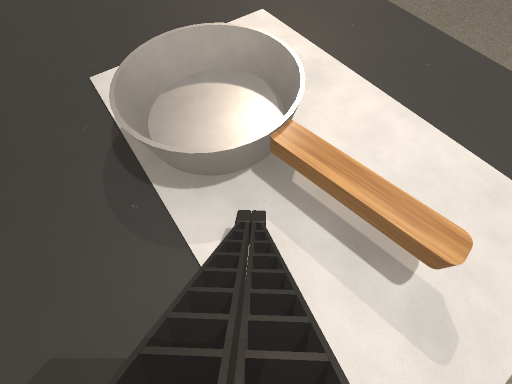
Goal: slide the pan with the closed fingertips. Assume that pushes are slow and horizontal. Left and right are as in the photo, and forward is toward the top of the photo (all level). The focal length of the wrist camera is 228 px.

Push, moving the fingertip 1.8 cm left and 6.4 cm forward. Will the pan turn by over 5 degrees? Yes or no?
No

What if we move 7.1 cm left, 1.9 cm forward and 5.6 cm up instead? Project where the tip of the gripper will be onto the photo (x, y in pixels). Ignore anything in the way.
[86, 136]

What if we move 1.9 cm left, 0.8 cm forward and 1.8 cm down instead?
[226, 219]

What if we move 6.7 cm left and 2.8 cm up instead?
[118, 202]

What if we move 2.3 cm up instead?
[250, 206]
